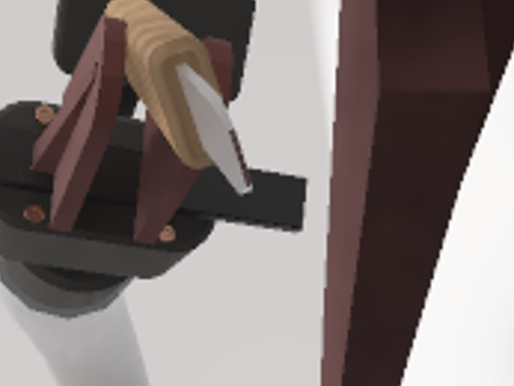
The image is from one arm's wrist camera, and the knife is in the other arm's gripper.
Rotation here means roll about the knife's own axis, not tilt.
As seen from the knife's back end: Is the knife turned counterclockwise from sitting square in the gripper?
No
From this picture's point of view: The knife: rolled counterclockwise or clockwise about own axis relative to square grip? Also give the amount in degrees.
Counterclockwise, 29.8°
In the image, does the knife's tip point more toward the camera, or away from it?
Toward
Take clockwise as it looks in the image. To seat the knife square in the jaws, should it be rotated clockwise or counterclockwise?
Clockwise
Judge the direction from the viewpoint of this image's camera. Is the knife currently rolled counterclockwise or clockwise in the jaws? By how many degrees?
Counterclockwise, 29.8°
